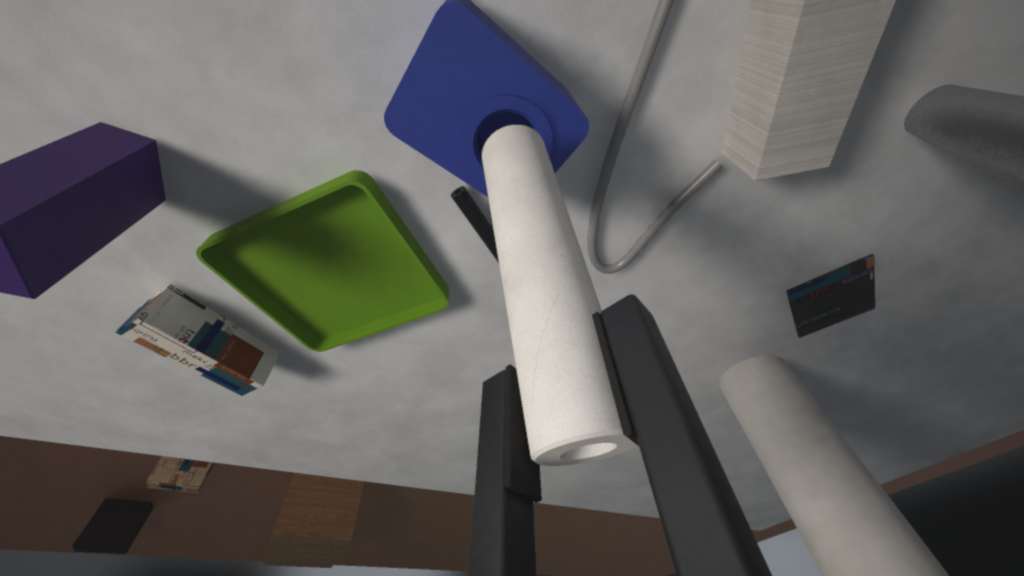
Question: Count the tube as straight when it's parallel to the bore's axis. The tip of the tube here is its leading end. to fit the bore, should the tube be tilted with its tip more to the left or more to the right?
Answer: right

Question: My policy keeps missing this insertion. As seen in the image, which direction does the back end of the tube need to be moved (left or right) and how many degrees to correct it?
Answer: Left, 3 degrees

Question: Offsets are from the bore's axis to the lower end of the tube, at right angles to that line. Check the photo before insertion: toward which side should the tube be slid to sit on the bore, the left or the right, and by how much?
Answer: The left, 2 mm

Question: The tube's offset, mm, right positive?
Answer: 2 mm

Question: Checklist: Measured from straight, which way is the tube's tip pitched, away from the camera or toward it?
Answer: The tip is pitched 13° toward the camera.

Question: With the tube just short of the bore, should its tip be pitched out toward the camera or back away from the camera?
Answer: Back away from the camera

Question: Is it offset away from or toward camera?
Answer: Toward

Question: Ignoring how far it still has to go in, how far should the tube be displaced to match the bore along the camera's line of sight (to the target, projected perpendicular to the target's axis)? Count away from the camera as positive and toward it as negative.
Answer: +1 mm

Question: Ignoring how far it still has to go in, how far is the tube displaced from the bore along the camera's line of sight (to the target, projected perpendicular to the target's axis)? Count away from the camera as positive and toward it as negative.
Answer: -1 mm
